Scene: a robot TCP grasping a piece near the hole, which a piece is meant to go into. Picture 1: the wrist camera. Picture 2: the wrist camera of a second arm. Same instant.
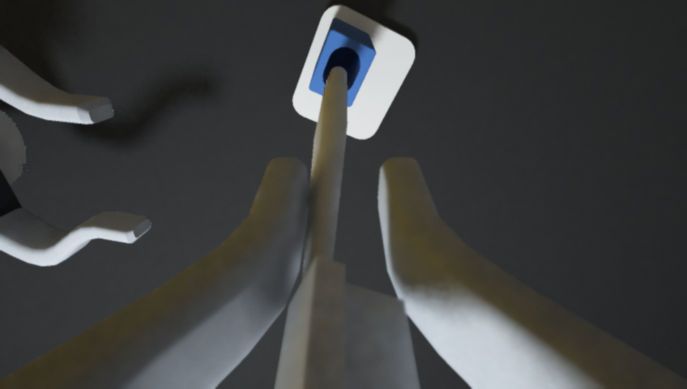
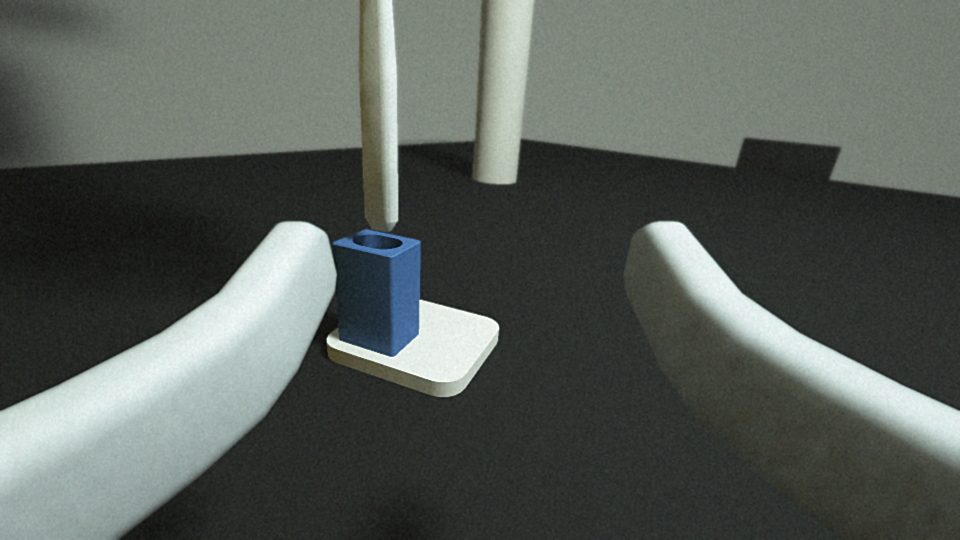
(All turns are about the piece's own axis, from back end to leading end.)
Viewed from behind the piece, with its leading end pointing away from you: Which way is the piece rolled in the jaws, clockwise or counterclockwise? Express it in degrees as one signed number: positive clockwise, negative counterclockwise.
24
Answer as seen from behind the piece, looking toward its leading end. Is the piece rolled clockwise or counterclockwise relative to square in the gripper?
Clockwise
